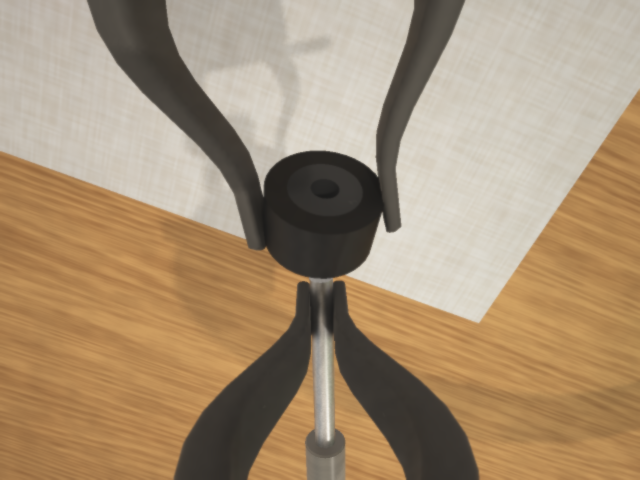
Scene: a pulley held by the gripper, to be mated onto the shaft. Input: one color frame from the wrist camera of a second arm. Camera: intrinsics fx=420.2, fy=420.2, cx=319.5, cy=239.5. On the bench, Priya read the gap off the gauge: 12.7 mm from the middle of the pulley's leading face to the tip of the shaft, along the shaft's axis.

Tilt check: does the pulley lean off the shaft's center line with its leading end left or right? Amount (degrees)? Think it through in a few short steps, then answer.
Leading end at (318, 235)
10 mm back along its center line: (321, 212)
If it were straight, that would be at (317, 203)
The difference has a component of 4.0 px right
At about 3.48 px/mm, that's 4.0 / 3.48 = 1.1 mm
Its back end leans asin(1.1 / 10) = 6° that way, so its leading end points left
Answer: left, 6 deg
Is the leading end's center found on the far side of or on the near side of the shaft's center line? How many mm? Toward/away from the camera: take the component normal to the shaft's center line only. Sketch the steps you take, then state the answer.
Leading end at (318, 235), shaft at (321, 277)
Gap along the axis ≈ 12.7 mm
Pushed straight on, it lands at (319, 274)
Its miss has a component of 3.2 px to the far side
Scale that way ≈ 1.37 px/mm
Offset = 3.2 / 1.37 = 2.3 mm
Answer: far side, 2.3 mm
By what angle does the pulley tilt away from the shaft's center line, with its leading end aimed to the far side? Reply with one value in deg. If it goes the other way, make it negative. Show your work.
If it were straight, the pulley would be seen about 71° from end-on
It's seen about 41° from end-on
Its back end leans 71 - 41 = 30° to the near side, so its leading end points to the far side
Answer: 30
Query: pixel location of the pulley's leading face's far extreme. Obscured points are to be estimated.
(320, 198)
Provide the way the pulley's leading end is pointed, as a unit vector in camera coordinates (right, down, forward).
[-0.10, 0.65, 0.76]
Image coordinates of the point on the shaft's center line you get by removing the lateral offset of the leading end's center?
(320, 238)
